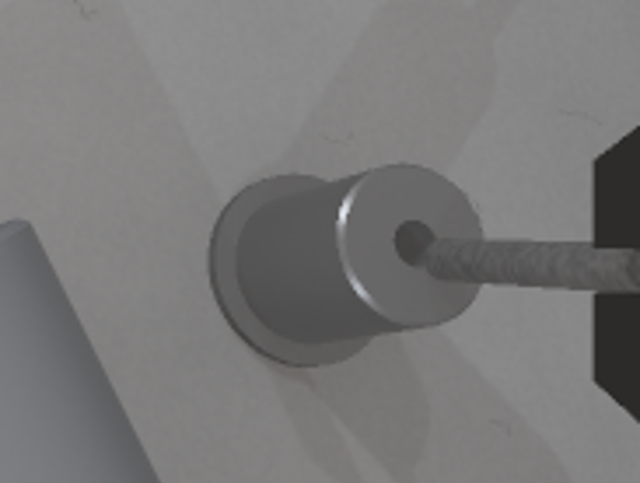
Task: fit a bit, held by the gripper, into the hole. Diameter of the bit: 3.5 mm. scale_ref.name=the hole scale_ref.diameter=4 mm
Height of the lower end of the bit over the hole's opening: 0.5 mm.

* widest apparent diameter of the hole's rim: 49 px
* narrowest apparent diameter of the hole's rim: 41 px
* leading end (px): [442, 259]
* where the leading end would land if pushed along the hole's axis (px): [438, 260]
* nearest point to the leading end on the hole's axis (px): [420, 243]
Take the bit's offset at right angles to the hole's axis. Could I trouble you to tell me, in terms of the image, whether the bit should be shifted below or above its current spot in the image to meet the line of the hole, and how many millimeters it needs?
Above, 2 mm
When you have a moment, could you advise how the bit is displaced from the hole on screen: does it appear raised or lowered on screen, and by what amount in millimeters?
Lowered, 2 mm
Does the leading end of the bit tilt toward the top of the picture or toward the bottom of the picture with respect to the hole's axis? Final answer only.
up
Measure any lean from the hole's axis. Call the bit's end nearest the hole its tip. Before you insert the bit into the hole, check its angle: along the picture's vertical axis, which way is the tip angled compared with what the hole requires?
Up
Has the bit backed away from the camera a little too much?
Yes
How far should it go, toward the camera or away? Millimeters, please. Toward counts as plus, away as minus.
+2 mm
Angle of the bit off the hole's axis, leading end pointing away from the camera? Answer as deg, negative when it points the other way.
12
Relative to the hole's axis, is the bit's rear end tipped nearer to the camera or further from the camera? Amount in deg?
nearer, 12°
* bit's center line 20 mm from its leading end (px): [603, 267]
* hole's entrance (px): [415, 244]
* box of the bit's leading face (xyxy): [421, 238, 464, 280]
